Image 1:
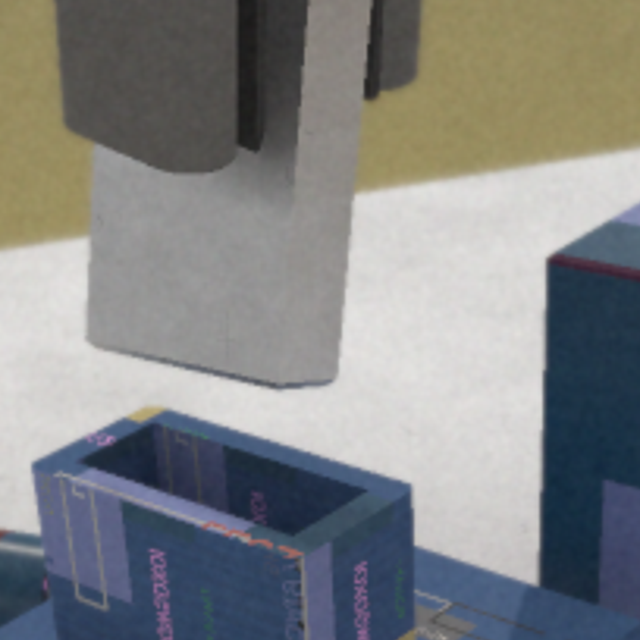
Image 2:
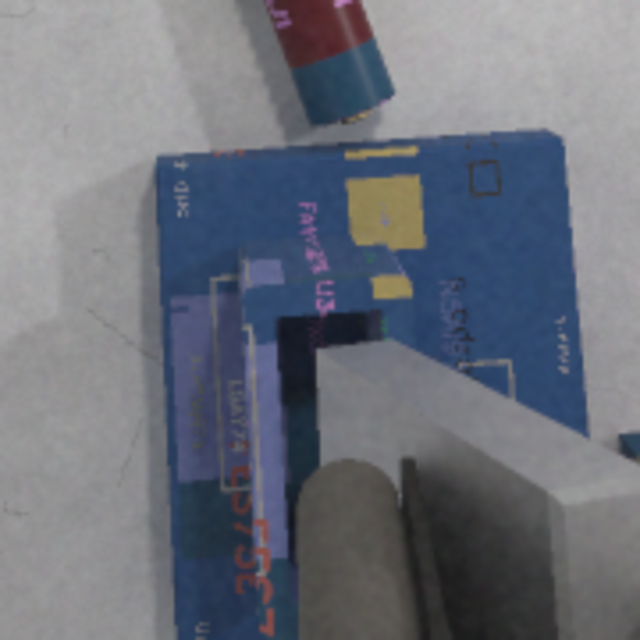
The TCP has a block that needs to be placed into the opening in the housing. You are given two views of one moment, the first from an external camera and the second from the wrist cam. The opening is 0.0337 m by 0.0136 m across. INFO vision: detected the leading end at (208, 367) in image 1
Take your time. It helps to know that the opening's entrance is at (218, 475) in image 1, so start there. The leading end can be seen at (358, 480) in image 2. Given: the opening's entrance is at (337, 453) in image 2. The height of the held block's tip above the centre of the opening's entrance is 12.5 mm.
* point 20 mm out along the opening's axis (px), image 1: (204, 309)
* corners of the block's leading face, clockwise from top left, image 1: (95, 348), (146, 346), (325, 386), (277, 390)
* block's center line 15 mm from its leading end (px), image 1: (217, 230)
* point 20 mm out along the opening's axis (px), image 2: (354, 523)
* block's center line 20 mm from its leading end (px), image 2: (433, 540)
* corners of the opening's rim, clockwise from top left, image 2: (275, 317), (381, 309), (400, 593), (291, 603)
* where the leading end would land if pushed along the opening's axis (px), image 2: (347, 440)
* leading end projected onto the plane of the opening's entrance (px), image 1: (216, 468)
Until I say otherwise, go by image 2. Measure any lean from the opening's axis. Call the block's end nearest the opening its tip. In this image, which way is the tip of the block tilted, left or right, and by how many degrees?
Left, 16 degrees
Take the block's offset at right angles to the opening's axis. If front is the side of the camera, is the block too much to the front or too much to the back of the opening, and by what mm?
Too much to the front, 1.2 mm.
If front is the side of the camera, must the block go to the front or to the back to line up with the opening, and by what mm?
To the back, 1.2 mm.
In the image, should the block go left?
Yes
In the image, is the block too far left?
No
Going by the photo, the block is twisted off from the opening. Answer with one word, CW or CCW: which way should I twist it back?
CCW
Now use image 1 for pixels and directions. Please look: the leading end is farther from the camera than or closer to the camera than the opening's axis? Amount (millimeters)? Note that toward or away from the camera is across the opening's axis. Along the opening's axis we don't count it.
2.1 mm farther
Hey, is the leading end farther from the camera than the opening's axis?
yes
